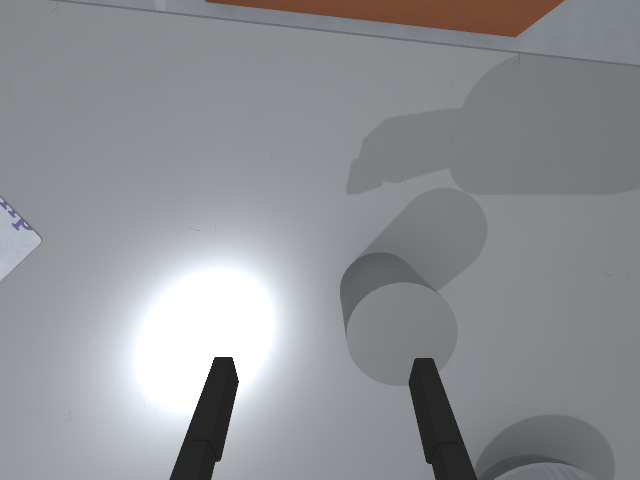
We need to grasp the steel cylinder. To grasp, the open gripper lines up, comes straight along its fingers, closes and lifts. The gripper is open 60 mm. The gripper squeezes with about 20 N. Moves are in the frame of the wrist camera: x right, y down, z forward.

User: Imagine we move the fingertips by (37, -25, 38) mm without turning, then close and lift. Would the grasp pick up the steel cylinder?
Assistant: No.
